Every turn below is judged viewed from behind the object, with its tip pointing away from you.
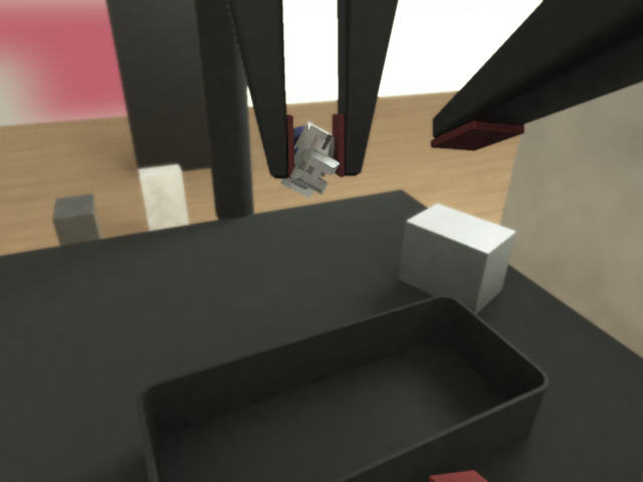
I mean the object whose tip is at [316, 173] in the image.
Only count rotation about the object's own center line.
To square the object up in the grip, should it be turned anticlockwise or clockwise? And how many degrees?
clockwise, 29 deg
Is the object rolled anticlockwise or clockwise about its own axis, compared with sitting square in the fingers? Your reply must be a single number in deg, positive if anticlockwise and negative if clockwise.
29
